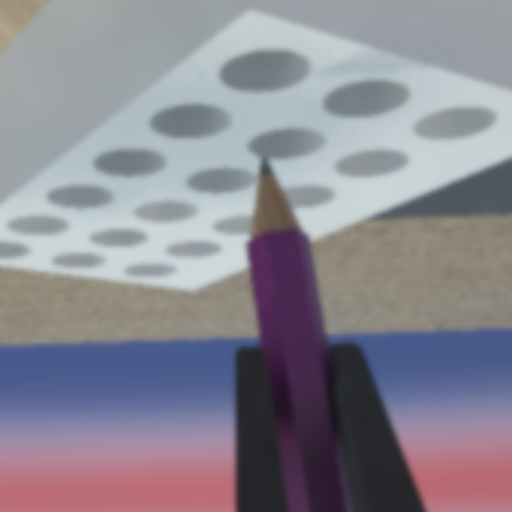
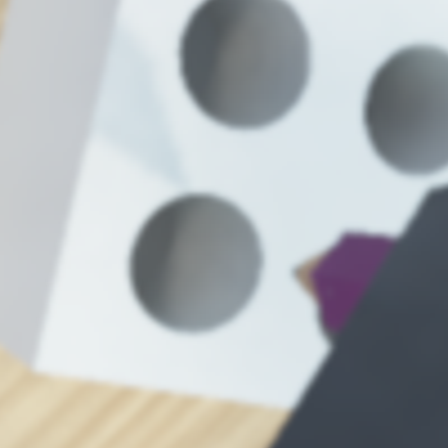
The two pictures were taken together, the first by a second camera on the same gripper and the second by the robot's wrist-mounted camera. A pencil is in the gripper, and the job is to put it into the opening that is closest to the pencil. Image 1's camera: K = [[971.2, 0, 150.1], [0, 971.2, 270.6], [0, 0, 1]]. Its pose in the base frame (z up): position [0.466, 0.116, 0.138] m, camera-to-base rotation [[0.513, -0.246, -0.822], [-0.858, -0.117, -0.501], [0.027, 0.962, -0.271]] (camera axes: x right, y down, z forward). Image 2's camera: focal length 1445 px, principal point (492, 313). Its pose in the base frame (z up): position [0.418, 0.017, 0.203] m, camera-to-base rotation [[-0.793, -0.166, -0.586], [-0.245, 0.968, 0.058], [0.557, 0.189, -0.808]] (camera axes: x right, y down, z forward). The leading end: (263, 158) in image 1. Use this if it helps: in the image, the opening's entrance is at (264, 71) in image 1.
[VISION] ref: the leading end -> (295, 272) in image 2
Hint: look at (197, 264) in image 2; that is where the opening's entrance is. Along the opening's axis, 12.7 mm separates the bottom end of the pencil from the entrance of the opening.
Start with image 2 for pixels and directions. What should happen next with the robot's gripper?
Tilt the pencil's back end 4 degrees toward the bottom of the picture and 3 degrees to the far side, pivoting on its leading end. Shift the pencil 0.0028 m toward the bottom of the picture and 0.0039 m to the near side. Then guide it straight in.
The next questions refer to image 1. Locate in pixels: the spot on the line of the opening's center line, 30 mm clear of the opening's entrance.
(276, 254)
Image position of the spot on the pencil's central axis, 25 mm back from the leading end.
(288, 310)
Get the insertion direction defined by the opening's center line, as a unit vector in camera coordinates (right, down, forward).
[-0.03, -0.96, 0.27]
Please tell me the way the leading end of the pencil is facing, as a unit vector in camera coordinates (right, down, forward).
[-0.12, -0.96, 0.27]
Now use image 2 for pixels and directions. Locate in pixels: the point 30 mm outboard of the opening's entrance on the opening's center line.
(336, 321)
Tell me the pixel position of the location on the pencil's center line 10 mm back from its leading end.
(342, 281)
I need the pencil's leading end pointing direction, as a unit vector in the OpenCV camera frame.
[-0.54, -0.10, 0.84]
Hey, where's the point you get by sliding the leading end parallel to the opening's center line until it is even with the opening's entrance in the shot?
(240, 251)
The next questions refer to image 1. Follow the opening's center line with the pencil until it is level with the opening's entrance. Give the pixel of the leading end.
(259, 85)
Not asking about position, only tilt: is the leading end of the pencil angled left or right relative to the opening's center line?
Left
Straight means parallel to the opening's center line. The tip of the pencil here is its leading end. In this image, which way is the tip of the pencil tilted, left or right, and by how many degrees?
Left, 5 degrees
